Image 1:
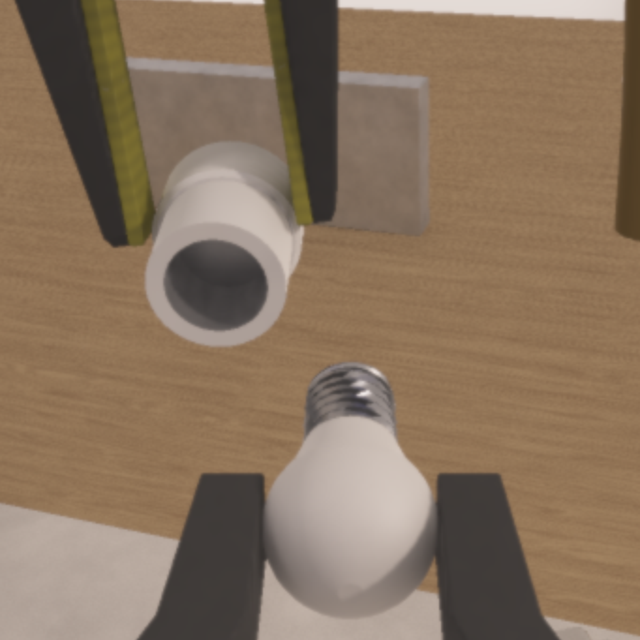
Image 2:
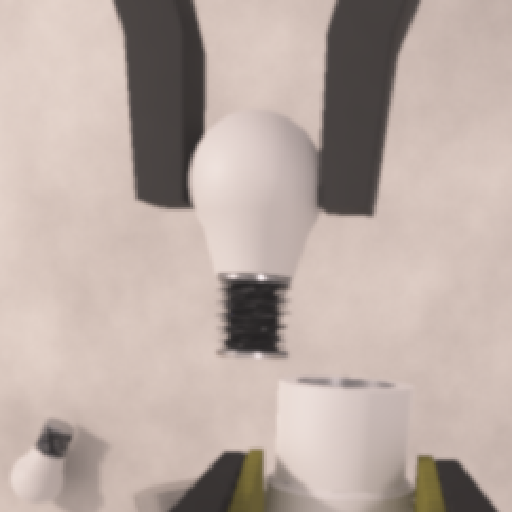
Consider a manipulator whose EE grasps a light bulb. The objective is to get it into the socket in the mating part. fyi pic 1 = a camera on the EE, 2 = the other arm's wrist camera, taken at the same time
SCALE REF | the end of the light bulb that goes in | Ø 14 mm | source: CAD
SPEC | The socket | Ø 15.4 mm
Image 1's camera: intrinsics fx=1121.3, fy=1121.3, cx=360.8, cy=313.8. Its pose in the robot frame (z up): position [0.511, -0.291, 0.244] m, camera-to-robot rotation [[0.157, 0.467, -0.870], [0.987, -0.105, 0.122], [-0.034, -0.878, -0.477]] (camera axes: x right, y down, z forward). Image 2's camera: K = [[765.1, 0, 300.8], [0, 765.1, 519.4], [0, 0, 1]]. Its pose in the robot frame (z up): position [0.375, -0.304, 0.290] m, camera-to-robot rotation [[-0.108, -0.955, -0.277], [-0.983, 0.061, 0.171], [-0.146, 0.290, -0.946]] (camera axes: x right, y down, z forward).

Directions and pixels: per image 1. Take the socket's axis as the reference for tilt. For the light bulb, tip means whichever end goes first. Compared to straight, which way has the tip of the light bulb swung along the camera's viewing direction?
Toward the camera
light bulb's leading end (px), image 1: (350, 396)
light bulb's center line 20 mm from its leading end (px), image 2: (256, 241)
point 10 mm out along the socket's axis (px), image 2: (350, 316)
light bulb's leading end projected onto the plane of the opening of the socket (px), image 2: (251, 365)
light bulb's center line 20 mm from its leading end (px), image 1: (350, 482)
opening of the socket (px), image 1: (215, 286)
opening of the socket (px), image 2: (346, 382)
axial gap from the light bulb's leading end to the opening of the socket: 1.5 mm
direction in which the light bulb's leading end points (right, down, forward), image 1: [-0.01, -0.54, 0.84]
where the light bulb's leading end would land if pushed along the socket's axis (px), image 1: (350, 390)
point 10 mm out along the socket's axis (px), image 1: (207, 320)

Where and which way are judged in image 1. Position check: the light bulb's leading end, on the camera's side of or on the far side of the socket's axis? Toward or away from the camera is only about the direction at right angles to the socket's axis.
far side

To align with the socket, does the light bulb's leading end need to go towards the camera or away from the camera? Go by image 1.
towards
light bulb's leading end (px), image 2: (251, 357)
